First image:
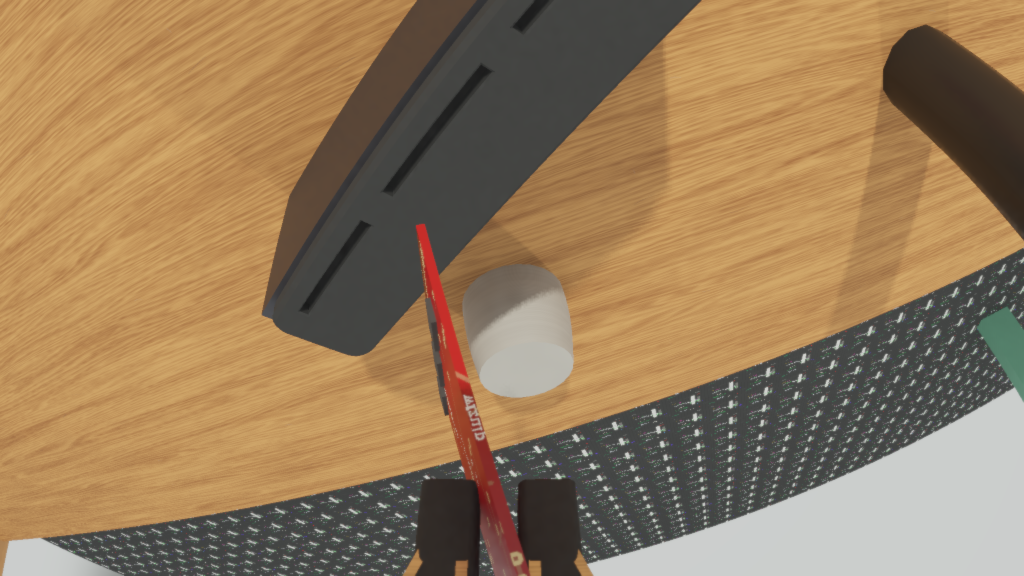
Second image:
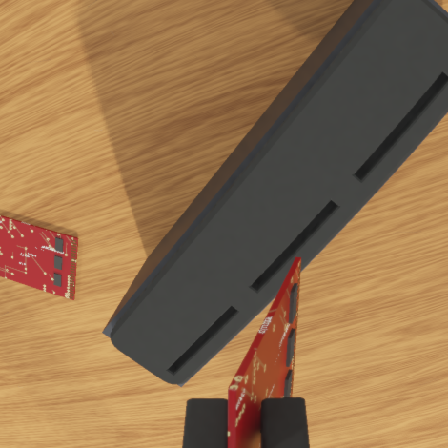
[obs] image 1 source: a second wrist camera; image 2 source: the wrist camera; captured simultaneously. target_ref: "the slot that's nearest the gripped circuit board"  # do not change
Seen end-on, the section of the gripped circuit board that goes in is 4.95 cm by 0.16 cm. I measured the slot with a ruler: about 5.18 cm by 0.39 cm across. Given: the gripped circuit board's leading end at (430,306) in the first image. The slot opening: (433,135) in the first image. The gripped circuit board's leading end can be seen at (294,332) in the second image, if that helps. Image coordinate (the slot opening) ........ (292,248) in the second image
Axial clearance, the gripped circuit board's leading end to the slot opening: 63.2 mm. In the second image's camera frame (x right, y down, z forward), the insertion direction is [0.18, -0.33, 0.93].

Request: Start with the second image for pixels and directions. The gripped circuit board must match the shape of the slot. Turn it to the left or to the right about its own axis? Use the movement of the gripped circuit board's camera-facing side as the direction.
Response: right

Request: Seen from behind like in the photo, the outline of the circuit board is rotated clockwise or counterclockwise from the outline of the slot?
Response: counterclockwise

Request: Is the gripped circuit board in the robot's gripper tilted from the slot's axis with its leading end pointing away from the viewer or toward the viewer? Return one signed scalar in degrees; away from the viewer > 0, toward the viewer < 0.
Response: 4.8

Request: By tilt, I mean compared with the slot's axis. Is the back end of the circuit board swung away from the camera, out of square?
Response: No

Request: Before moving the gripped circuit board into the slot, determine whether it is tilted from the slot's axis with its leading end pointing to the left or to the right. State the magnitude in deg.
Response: right, 9.0°

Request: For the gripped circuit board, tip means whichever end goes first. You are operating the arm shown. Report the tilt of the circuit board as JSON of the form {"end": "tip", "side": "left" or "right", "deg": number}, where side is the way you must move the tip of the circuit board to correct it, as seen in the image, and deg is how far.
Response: {"end": "tip", "side": "left", "deg": 9.0}

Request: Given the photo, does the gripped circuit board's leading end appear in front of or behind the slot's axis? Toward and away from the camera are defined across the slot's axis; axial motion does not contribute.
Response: in front

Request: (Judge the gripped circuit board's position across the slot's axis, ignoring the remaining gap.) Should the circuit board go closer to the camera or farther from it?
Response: Farther
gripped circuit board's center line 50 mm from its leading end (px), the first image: (495,533)
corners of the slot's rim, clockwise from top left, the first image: (481,65), (492,72), (392,197), (382,192)
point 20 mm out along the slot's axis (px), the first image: (435,173)
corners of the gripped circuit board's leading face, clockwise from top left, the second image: (295,258), (301,259), (292,396), (287,395)
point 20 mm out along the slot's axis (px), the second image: (290,272)
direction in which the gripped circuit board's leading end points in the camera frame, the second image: [0.33, -0.23, 0.91]
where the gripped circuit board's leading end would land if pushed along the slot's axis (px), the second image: (300,239)
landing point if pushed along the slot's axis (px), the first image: (423,148)
